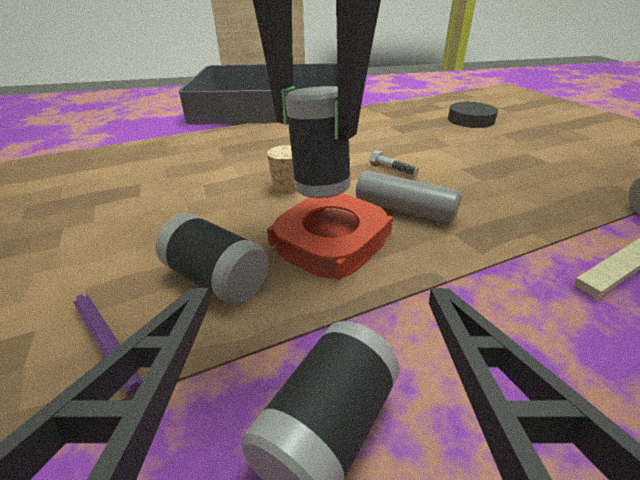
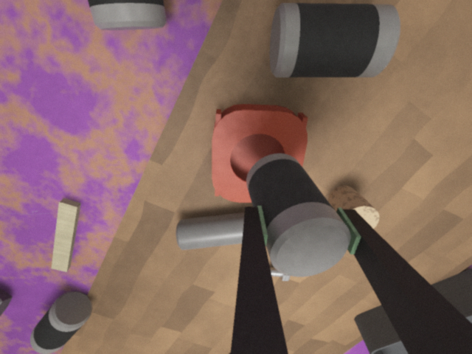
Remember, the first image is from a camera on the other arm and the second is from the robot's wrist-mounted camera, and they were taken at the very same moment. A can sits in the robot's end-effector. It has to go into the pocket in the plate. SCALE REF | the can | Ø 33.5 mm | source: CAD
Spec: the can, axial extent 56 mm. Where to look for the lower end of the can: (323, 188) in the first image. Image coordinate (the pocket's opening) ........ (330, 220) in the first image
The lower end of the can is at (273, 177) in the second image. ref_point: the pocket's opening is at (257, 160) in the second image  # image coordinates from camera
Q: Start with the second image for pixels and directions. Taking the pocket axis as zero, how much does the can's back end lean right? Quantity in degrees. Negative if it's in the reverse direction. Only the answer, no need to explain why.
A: 5.1
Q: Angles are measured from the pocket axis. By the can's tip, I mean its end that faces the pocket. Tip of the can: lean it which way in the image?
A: Right
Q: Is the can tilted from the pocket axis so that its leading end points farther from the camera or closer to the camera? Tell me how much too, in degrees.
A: Closer, 5.2°
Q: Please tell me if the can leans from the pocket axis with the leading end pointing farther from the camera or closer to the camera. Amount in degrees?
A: Closer, 5.2°
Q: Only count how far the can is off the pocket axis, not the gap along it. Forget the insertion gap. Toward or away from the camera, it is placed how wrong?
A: Too far away from the camera
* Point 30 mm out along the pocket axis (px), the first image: (331, 177)
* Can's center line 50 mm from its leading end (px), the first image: (316, 102)
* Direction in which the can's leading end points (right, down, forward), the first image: [0.07, 0.87, 0.48]
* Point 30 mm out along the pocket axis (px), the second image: (264, 183)
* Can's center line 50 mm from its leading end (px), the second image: (306, 241)
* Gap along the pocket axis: 19.8 mm
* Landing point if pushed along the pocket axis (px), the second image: (268, 162)
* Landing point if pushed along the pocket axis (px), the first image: (323, 216)
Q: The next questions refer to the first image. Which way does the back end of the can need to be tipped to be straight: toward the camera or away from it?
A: The back end needs to be tipped toward the camera.
